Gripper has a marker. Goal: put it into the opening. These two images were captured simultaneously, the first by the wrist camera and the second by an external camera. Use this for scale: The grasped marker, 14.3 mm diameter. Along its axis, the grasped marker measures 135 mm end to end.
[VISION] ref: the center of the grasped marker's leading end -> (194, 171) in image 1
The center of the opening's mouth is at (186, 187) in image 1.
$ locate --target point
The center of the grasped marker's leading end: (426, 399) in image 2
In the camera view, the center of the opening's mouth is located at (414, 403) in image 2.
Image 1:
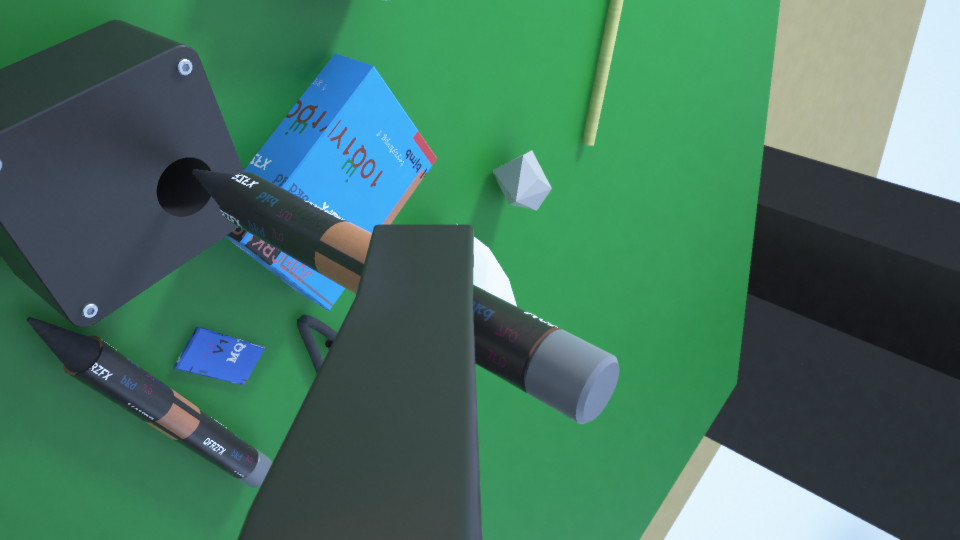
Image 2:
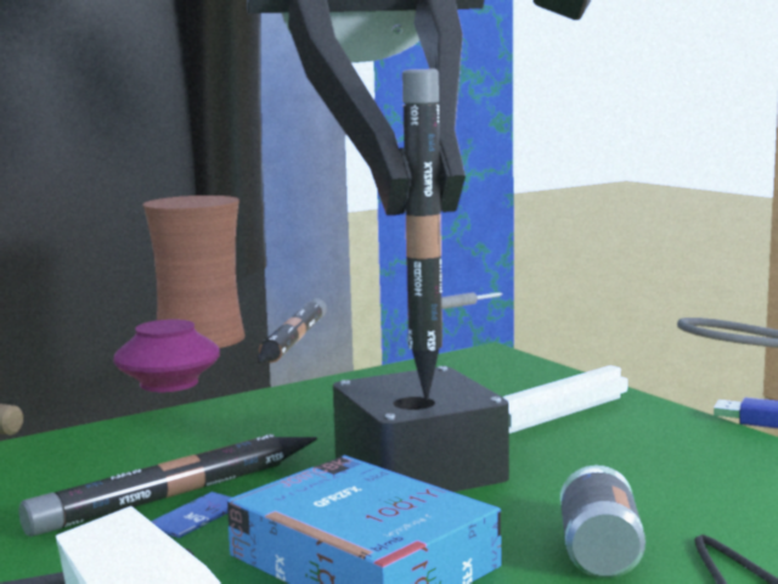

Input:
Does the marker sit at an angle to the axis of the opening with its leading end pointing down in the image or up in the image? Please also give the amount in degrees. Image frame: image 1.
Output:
0°

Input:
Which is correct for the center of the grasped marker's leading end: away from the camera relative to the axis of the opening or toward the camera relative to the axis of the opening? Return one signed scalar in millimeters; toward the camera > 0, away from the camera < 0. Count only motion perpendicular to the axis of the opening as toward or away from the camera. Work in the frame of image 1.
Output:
1.8

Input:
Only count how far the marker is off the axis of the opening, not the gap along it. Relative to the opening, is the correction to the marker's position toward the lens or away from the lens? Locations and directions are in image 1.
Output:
Away from the lens

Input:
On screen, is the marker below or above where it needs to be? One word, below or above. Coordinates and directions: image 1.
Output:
above

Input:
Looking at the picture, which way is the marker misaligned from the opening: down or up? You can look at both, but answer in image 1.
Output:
Up
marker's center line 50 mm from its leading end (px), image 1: (308, 233)
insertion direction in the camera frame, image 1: [-0.77, -0.37, 0.52]
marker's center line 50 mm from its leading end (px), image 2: (424, 281)
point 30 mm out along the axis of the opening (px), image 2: (412, 333)
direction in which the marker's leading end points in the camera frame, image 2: [0.03, 0.98, 0.21]
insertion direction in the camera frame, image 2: [0.03, 0.98, 0.21]
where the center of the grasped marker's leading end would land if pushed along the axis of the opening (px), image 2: (426, 403)
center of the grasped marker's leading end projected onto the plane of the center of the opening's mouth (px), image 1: (190, 169)
